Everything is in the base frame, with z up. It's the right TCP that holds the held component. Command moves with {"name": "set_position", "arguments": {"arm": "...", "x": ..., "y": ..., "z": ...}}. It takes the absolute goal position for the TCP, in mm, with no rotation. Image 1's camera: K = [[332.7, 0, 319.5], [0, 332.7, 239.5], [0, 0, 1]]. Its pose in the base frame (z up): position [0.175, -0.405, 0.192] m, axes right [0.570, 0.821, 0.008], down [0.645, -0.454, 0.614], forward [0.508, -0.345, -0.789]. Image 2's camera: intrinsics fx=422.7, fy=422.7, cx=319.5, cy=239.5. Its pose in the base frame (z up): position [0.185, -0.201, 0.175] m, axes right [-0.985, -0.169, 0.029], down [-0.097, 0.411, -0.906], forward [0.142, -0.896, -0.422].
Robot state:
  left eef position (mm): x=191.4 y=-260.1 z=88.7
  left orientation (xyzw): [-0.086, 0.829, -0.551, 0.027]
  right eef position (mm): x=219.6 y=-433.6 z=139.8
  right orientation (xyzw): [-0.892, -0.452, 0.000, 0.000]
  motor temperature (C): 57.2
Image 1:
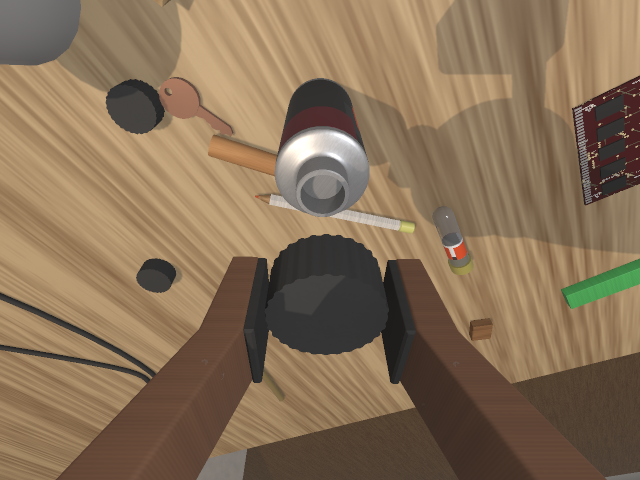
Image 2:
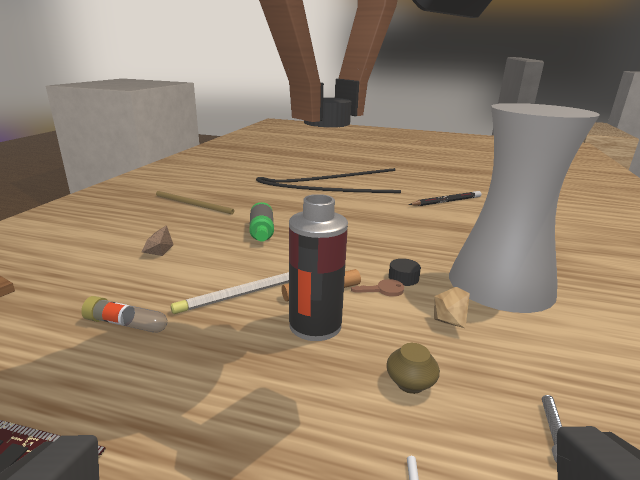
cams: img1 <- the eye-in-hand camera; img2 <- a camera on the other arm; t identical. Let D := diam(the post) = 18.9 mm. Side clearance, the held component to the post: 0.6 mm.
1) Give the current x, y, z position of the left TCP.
x=191.4 y=-260.1 z=88.7
